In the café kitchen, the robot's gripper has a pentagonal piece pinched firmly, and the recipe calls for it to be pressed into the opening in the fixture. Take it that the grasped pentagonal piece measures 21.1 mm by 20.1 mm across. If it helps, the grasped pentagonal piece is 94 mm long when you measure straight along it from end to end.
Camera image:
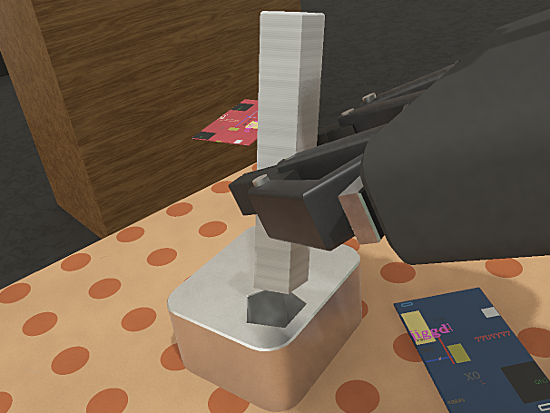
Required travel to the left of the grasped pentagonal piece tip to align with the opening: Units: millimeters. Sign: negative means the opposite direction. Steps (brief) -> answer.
Leading end at (278, 281), opening at (273, 306)
Gap along the axis ≈ 14.1 mm
Pushed straight in, it lands at (282, 309)
Its miss has a component of 8.1 px to the right
Scale that way ≈ 2.58 px/mm
Offset = 8.1 / 2.58 = 3.1 mm
=> 3.1
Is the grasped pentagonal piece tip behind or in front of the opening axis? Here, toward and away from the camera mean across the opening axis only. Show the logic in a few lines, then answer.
Leading end at (278, 281), opening at (273, 306)
Gap along the axis ≈ 14.1 mm
Pushed straight in, it lands at (282, 309)
Its miss has a component of 4.5 px toward the viewer
Scale that way ≈ 1.71 px/mm
Offset = 4.5 / 1.71 = 2.6 mm
=> in front
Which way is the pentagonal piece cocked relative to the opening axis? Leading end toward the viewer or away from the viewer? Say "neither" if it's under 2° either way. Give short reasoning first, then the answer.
If it were straight, the pentagonal piece would be seen about 52° from end-on
It's seen about 62° from end-on
Its top leans 62 - 52 = 10° away from the viewer, so its leading end points toward the viewer
=> toward
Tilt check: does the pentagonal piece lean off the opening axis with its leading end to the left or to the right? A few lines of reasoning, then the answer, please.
Leading end at (278, 281)
50 mm back along its center line: (283, 150)
If it were straight, that would be at (261, 160)
The difference has a component of 24.0 px to the right
At about 3.01 px/mm, that's 24.0 / 3.01 = 8.0 mm
Its top leans asin(8.0 / 50) = 9° that way, so its leading end points to the left
=> left
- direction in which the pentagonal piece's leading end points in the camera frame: [-0.03, 0.93, 0.37]
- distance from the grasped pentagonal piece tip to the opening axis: 4.1 mm
